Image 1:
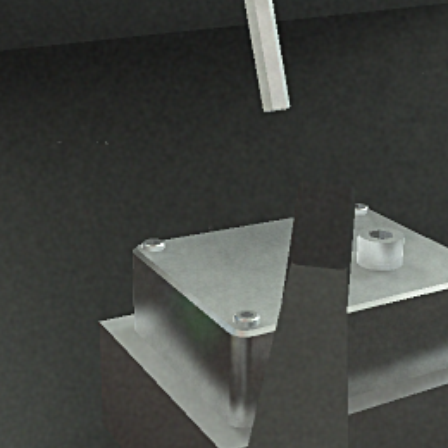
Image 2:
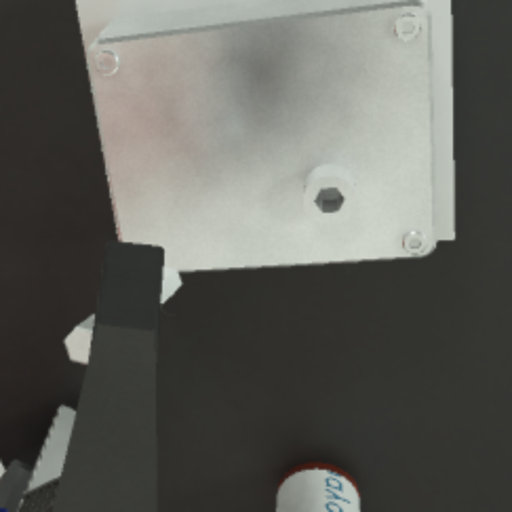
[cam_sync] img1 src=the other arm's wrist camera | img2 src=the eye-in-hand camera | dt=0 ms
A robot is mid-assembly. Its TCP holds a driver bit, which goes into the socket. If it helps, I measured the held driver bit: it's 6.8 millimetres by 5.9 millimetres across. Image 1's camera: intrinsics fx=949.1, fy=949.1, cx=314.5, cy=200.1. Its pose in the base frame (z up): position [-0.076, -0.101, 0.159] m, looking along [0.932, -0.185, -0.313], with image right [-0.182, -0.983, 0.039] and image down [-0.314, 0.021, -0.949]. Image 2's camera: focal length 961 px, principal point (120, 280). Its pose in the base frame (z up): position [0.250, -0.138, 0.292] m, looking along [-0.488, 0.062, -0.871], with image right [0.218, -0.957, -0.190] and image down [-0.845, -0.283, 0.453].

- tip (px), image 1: (277, 110)
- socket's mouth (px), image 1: (381, 234)
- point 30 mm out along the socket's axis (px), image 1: (387, 129)
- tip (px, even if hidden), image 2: (167, 279)
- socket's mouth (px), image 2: (329, 200)
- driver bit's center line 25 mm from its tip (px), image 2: (136, 303)
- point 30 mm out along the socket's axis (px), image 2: (329, 252)
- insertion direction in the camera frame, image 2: [0.19, -0.45, 0.87]
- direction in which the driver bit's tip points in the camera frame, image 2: [0.28, -0.19, 0.94]
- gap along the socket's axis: 38 mm
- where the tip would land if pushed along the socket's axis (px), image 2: (189, 211)
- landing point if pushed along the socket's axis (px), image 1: (273, 255)
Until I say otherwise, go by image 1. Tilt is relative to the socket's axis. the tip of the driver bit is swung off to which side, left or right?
right
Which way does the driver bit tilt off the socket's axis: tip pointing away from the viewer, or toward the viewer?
toward
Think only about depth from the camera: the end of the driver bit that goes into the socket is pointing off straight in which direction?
Toward the camera
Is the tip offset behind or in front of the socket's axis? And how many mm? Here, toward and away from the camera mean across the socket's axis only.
20 mm in front
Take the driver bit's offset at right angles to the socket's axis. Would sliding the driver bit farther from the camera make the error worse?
No
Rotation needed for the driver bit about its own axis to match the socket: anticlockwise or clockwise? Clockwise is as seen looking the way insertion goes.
anticlockwise
